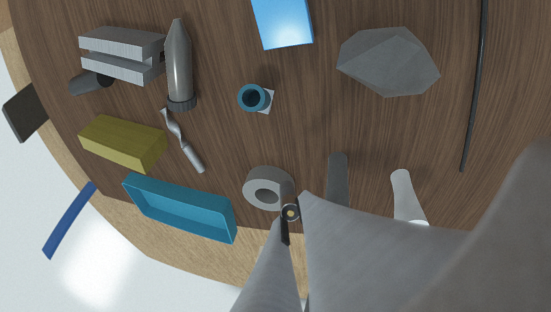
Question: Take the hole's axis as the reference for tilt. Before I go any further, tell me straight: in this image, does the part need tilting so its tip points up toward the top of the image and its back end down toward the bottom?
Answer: Yes
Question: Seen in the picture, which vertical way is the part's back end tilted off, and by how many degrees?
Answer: Up, 4°
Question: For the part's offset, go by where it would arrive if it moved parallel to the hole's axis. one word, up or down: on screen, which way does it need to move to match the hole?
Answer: up
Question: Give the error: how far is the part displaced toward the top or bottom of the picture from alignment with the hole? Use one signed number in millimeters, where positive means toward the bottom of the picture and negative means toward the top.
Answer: +62.6 mm
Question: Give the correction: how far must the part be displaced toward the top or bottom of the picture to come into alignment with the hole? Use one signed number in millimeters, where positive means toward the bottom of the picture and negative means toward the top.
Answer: -62.6 mm
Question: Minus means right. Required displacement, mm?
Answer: 25.4 mm
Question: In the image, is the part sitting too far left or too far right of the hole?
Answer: Right
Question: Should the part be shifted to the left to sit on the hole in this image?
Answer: Yes
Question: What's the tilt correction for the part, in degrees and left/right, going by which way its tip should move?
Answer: 5° right
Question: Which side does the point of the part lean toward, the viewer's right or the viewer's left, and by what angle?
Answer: The viewer's left, 5°
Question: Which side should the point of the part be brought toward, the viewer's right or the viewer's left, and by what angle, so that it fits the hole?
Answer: The viewer's right, 5°
